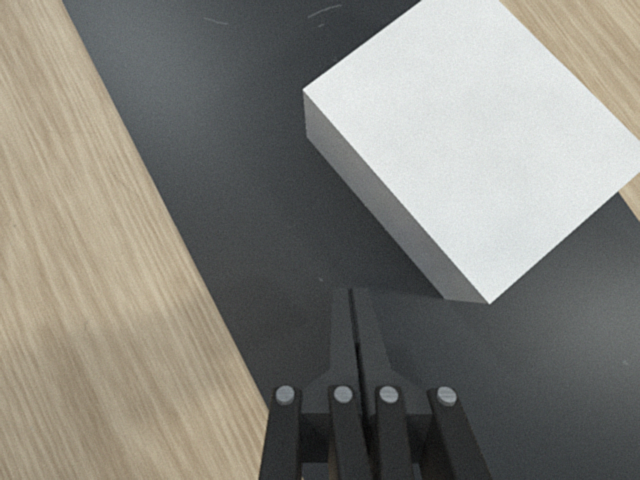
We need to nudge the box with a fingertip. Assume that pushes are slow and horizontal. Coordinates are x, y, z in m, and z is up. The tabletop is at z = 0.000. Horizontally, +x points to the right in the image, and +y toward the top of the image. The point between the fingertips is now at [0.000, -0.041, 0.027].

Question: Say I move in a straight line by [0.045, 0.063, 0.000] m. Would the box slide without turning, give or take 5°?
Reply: Yes
